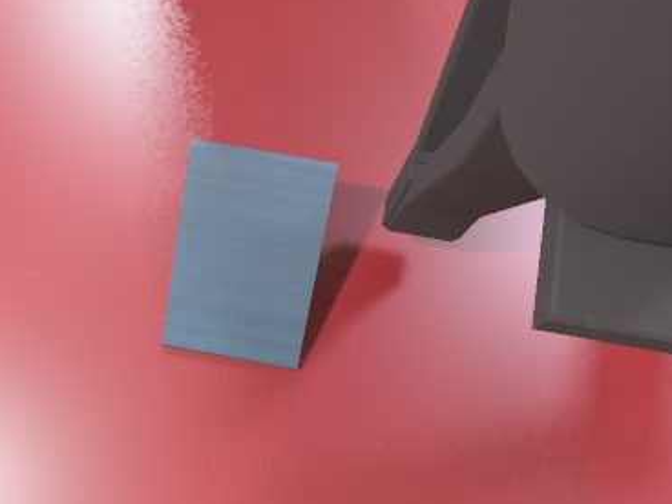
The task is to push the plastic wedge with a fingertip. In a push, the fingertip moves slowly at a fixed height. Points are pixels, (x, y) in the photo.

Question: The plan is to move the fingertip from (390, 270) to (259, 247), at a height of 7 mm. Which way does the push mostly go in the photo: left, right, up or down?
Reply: left

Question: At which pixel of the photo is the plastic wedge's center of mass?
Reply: (250, 240)

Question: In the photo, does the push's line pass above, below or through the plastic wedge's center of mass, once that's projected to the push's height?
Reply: Through it

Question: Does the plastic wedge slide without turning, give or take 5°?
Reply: Yes.
